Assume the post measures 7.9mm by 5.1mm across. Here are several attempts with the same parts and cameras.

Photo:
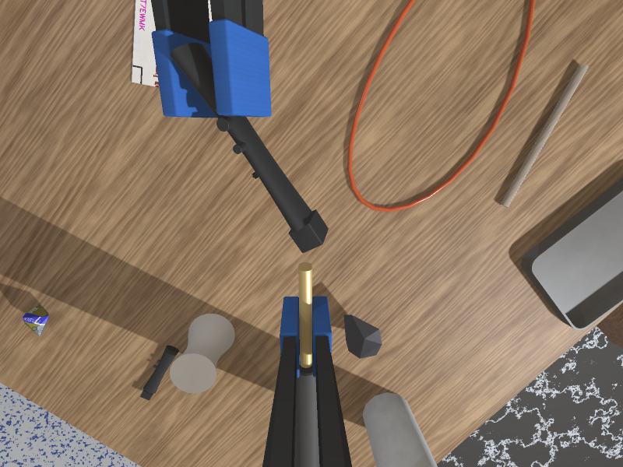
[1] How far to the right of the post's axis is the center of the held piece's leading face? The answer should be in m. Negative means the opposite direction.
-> 0.0040

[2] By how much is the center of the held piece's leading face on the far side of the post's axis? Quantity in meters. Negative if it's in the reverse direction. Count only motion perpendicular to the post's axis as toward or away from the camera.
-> 0.0033

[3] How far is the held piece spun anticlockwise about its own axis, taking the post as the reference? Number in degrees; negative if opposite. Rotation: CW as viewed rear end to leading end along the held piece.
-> -17

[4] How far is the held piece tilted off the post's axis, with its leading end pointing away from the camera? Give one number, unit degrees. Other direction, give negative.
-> 2

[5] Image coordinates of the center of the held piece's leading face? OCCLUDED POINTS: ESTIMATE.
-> [316, 241]

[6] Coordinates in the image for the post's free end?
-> [305, 266]

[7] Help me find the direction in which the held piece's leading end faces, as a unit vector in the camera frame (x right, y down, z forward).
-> [0.53, 0.79, 0.31]

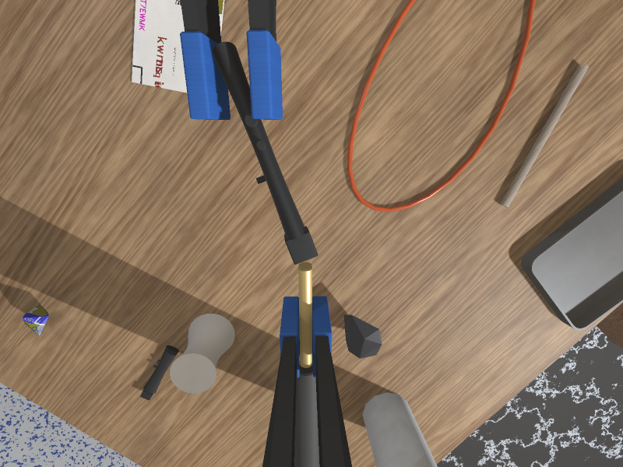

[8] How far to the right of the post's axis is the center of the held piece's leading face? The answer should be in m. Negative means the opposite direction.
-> 0.0000

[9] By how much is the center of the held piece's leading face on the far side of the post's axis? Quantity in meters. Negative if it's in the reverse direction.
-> 0.0019

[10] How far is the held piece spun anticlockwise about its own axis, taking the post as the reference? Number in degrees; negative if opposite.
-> 6

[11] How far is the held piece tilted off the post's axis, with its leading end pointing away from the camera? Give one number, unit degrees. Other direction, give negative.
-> -5

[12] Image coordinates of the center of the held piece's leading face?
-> [305, 255]

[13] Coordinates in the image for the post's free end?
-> [305, 266]

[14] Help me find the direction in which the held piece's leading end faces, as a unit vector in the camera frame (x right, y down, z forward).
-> [0.35, 0.91, 0.23]

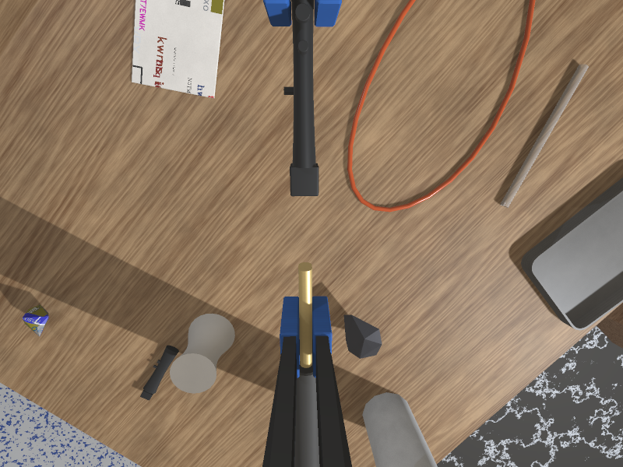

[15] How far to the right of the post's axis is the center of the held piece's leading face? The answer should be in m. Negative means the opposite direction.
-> 0.0000

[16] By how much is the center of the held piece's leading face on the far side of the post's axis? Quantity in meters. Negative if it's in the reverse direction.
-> 0.0000

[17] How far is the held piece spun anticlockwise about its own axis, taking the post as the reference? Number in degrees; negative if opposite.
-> 0

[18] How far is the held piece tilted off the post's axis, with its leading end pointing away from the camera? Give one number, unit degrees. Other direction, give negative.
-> 0

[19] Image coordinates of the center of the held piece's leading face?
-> [304, 192]

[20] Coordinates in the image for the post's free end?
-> [305, 266]

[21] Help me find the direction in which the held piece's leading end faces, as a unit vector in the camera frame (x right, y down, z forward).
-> [0.00, 0.94, 0.33]

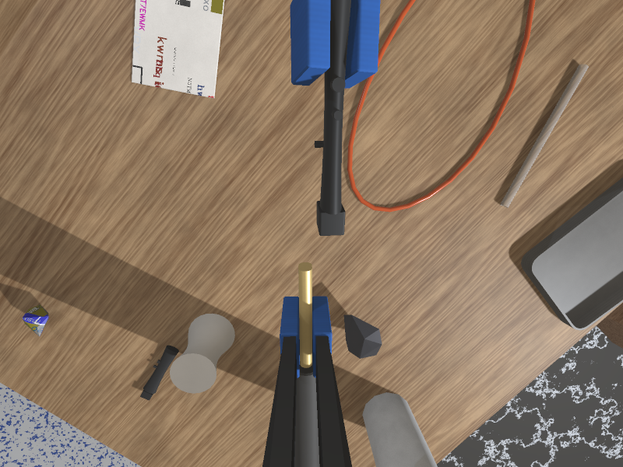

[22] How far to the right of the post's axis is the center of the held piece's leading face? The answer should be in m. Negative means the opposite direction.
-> 0.0092

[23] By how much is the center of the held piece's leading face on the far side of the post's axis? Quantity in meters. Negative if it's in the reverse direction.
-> 0.0082

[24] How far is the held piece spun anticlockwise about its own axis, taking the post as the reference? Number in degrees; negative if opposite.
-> 3

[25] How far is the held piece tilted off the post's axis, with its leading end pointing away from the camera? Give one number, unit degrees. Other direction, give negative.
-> 7

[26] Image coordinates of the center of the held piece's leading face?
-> [329, 228]

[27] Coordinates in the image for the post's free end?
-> [305, 266]

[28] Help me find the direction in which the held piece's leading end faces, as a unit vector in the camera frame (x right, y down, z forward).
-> [0.00, 0.89, 0.45]

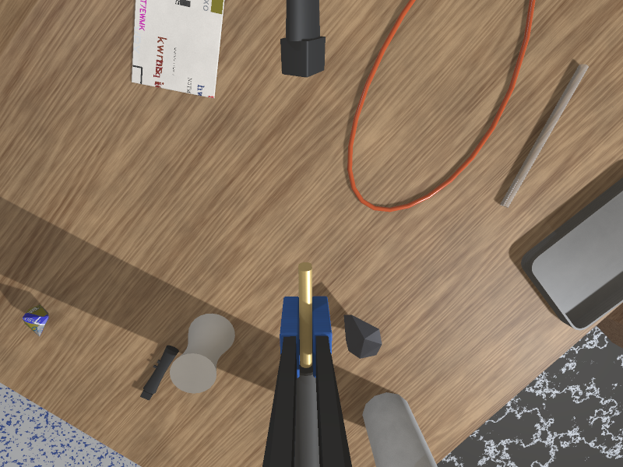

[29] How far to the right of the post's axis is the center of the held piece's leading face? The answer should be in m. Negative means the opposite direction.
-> 0.0001

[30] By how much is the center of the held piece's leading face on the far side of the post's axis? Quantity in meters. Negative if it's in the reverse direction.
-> 0.0043

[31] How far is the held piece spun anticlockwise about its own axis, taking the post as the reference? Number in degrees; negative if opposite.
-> -29

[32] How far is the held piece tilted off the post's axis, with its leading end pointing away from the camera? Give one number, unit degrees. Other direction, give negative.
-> 20

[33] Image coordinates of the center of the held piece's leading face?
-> [303, 72]

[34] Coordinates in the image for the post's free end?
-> [305, 266]

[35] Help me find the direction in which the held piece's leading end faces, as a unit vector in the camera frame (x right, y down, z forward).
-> [-0.01, 0.78, 0.63]

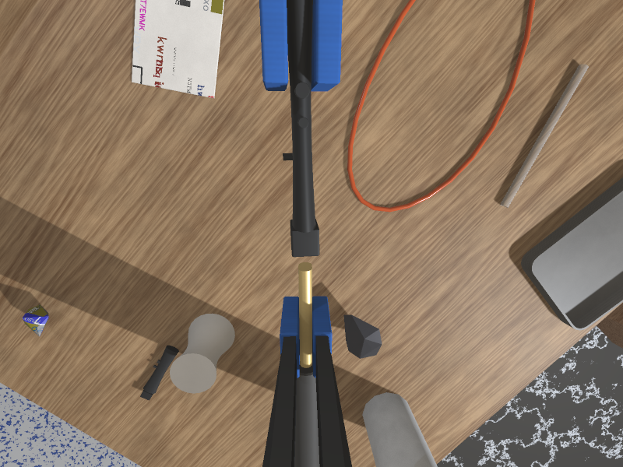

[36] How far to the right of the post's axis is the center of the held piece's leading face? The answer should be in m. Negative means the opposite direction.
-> -0.0001

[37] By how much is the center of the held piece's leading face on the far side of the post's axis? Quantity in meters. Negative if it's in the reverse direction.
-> -0.0046

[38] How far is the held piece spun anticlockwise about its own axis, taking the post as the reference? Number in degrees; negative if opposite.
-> 4

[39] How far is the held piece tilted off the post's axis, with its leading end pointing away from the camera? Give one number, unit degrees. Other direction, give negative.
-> 1

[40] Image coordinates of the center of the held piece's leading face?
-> [304, 249]

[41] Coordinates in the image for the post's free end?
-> [305, 266]

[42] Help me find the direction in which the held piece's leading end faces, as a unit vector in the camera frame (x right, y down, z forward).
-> [0.02, 0.94, 0.35]

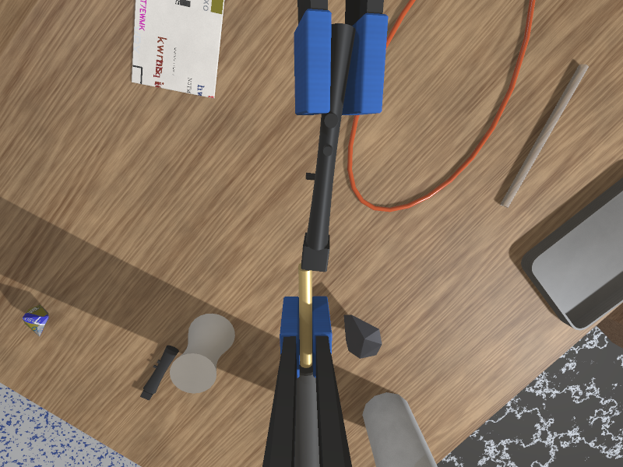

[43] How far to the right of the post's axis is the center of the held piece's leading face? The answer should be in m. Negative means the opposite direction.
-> 0.0034

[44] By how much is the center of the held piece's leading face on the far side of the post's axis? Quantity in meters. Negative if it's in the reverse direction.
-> -0.0008

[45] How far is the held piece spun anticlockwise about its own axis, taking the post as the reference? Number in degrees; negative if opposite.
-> -4

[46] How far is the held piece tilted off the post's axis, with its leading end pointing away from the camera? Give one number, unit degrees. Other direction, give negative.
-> 5

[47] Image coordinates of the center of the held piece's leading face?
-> [314, 262]

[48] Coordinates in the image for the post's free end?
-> [305, 266]

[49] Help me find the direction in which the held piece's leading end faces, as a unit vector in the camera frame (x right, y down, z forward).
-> [-0.10, 0.91, 0.41]

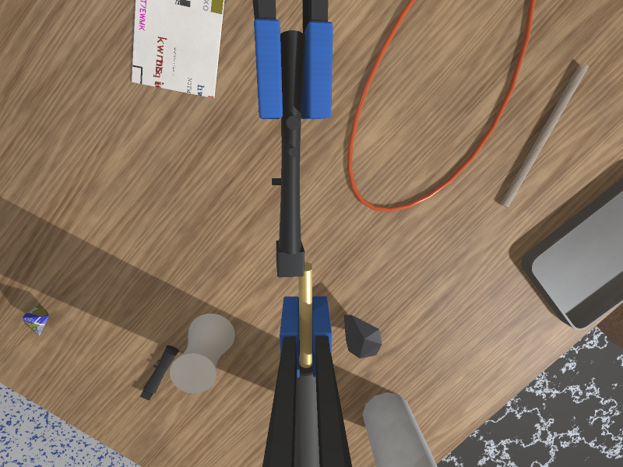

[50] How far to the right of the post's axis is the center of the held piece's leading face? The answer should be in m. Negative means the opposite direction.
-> -0.0057

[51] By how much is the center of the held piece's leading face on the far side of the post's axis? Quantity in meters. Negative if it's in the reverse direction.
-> -0.0031

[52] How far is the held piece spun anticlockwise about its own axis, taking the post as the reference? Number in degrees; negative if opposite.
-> 7

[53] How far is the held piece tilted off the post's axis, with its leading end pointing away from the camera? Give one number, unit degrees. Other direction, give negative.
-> -1

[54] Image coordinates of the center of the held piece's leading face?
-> [289, 269]

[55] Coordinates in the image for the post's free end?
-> [305, 266]

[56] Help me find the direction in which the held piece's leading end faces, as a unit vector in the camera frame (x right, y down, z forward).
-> [-0.03, 0.95, 0.32]
